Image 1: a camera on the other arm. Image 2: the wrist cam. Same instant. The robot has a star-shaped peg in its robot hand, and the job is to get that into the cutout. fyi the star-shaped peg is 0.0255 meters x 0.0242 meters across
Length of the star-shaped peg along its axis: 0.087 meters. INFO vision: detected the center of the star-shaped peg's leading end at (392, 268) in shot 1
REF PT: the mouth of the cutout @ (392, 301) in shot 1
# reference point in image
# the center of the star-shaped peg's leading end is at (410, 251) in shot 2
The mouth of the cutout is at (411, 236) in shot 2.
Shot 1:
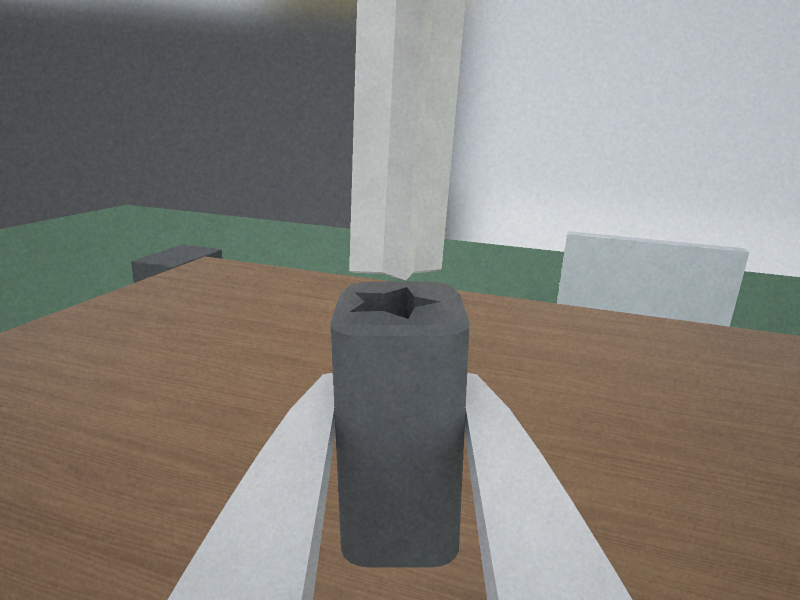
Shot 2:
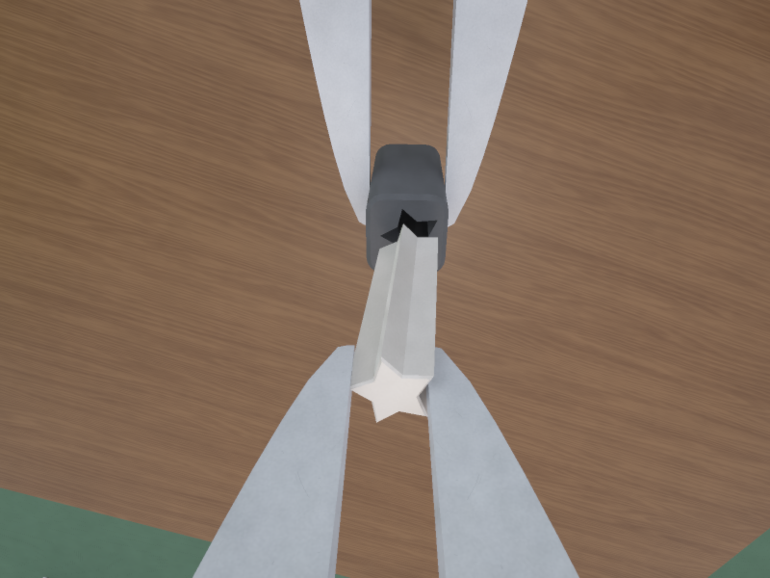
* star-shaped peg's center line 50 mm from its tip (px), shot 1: (403, 69)
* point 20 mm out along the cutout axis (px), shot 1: (391, 229)
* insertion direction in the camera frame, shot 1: [0.00, 0.94, 0.33]
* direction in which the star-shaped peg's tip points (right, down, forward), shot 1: [-0.06, 0.94, 0.33]
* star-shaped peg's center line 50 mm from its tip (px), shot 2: (402, 318)
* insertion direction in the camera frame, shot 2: [0.04, -0.53, 0.85]
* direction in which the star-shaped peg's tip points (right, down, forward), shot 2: [0.10, -0.53, 0.84]
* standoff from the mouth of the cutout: 8.9 mm
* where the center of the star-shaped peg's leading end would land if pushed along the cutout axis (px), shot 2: (410, 241)
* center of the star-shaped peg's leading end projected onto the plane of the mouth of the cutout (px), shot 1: (392, 298)

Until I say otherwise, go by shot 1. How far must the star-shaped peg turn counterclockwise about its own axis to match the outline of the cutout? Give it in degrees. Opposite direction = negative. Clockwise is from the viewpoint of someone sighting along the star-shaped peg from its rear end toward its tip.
3

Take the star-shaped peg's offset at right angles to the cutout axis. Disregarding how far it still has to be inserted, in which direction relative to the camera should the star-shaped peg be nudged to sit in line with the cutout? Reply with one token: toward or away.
toward

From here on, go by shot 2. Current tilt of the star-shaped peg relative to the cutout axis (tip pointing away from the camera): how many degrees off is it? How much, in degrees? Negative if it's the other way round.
0
